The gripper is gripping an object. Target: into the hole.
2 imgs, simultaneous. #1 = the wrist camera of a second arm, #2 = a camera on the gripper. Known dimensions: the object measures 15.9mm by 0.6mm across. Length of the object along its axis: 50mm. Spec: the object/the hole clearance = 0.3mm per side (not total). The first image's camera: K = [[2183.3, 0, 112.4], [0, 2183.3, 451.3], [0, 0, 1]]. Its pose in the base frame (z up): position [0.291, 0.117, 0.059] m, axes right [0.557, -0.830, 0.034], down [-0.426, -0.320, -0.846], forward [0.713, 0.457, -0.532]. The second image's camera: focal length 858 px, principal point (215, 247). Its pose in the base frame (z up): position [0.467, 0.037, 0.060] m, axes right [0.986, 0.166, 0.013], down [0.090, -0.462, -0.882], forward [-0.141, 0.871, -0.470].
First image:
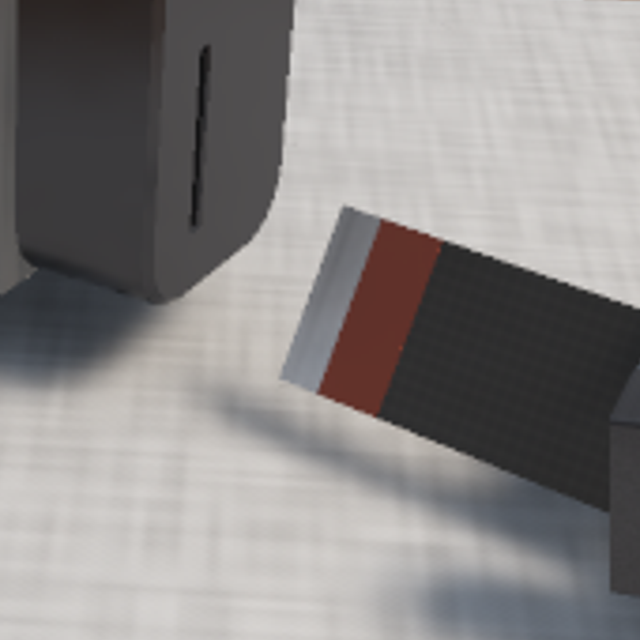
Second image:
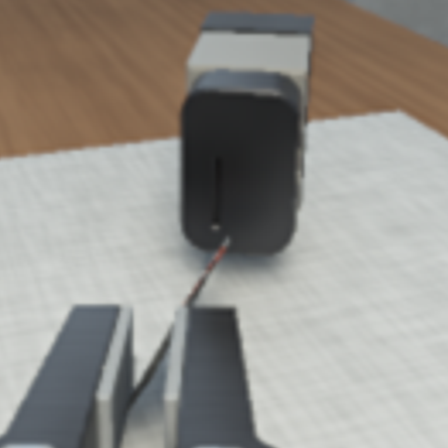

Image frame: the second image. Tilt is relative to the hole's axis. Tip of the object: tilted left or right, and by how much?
Right by 8°
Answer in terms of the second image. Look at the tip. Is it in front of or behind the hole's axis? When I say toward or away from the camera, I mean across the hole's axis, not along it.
behind
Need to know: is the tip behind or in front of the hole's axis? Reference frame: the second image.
behind
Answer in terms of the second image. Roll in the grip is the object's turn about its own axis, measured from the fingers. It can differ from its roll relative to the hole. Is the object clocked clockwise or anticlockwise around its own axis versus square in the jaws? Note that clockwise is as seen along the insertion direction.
clockwise
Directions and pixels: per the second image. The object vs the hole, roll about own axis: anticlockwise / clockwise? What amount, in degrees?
30° clockwise
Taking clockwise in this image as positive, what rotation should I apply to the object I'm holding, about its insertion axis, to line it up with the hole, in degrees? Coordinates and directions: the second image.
-30°
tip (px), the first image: (312, 292)
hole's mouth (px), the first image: (200, 140)
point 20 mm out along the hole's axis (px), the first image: (414, 198)
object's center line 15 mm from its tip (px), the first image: (461, 349)
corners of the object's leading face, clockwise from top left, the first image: (342, 205), (345, 206), (282, 378), (278, 377)
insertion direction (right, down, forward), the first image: [-0.86, -0.30, 0.42]
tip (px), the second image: (210, 265)
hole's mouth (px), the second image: (216, 194)
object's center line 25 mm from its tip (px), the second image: (175, 327)
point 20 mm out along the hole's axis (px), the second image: (204, 236)
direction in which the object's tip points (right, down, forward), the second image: [0.26, -0.44, 0.86]
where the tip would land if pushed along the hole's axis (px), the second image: (216, 240)
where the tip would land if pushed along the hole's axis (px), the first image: (194, 257)
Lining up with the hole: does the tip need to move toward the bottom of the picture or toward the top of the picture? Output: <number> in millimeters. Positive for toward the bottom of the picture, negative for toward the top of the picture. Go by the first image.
-10
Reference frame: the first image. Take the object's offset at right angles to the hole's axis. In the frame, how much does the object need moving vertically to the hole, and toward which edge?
10 mm, toward the top edge
